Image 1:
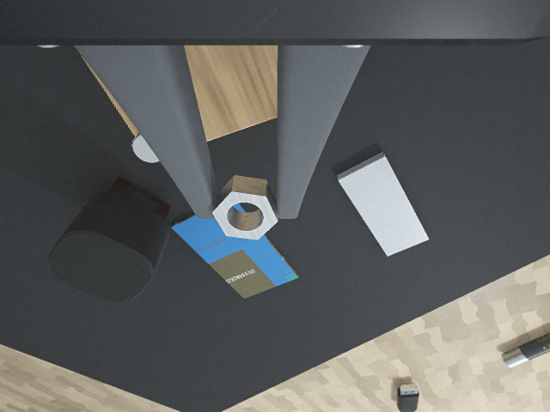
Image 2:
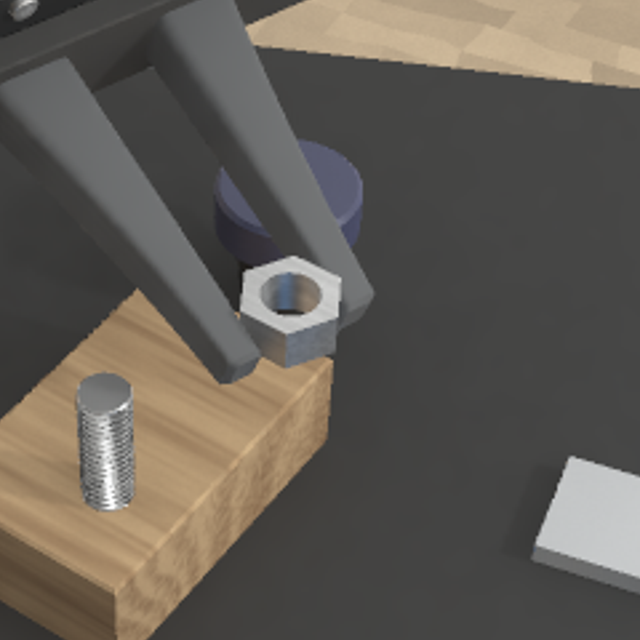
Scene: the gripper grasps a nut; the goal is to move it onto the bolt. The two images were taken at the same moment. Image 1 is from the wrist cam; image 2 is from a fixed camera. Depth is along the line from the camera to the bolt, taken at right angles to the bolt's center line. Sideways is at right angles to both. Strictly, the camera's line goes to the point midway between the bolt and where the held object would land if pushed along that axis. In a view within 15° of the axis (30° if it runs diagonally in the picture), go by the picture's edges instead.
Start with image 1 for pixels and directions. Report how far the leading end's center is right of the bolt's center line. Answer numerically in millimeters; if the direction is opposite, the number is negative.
32
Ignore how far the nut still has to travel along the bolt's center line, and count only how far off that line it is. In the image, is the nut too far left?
No
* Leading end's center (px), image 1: [247, 199]
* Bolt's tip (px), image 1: [148, 149]
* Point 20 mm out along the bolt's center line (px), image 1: [125, 187]
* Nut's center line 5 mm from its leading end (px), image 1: [246, 209]
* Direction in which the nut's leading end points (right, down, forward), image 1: [0.00, -0.61, 0.80]
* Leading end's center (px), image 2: [288, 330]
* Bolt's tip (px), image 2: [104, 392]
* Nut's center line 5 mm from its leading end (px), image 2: [289, 309]
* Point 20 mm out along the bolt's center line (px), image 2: [101, 308]
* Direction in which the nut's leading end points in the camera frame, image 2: [0.03, 0.66, 0.75]
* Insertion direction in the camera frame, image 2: [0.03, 0.66, 0.75]
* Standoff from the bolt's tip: 8 mm
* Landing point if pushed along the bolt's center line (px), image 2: [286, 364]
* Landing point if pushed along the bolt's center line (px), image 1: [249, 183]
